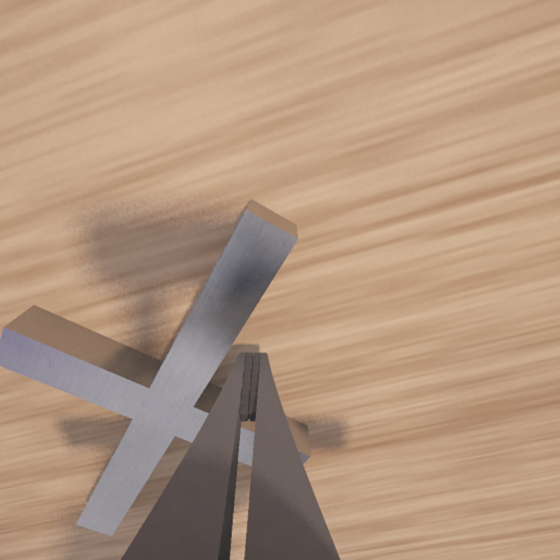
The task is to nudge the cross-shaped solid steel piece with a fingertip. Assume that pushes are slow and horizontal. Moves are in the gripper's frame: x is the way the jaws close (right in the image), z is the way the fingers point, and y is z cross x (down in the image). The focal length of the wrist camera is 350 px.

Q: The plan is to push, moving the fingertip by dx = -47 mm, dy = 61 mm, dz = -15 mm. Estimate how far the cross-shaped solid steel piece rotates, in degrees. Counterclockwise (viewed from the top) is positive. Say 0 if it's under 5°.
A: -28

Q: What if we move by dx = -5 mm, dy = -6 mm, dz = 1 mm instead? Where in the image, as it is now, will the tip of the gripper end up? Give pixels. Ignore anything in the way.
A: (239, 341)

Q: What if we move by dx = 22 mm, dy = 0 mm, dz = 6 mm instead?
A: (316, 342)

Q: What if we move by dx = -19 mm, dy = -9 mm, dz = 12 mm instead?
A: (202, 314)

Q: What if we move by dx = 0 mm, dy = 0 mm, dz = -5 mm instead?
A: (252, 367)

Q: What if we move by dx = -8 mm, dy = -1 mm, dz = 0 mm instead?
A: (230, 353)

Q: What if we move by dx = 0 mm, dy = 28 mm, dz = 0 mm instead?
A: (257, 401)
